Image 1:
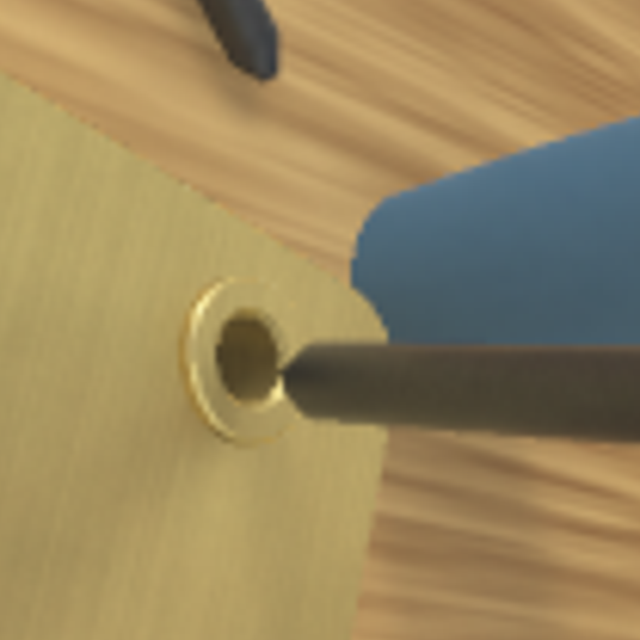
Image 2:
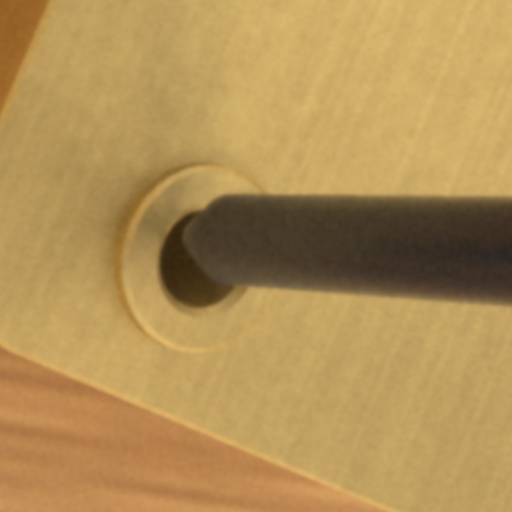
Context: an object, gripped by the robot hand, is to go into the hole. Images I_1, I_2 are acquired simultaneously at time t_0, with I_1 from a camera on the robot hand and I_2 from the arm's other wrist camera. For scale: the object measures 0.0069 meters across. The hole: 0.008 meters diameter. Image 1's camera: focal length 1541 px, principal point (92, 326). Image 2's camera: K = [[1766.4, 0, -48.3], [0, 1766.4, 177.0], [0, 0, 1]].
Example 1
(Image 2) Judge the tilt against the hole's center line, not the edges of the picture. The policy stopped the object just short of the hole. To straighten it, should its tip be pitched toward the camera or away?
Its tip should be pitched away from the camera.
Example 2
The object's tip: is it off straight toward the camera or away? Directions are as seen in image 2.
Toward, by 6°.
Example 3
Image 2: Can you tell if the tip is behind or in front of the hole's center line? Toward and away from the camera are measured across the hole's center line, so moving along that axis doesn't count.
In front
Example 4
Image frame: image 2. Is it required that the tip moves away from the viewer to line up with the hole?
Yes
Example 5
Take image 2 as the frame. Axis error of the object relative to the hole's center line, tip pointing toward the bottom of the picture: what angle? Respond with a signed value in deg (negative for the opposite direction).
8
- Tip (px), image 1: (289, 380)
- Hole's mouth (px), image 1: (253, 359)
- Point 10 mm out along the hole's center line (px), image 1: (339, 347)
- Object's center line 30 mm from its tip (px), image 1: (556, 391)
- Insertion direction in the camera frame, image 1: [-0.63, 0.12, 0.77]
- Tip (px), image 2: (194, 237)
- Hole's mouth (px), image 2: (207, 259)
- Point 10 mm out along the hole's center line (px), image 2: (280, 281)
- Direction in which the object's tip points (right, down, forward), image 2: [-0.53, 0.00, 0.85]
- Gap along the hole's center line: 1.8 mm
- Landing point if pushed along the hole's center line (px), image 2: (182, 234)
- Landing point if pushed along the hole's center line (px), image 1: (274, 381)
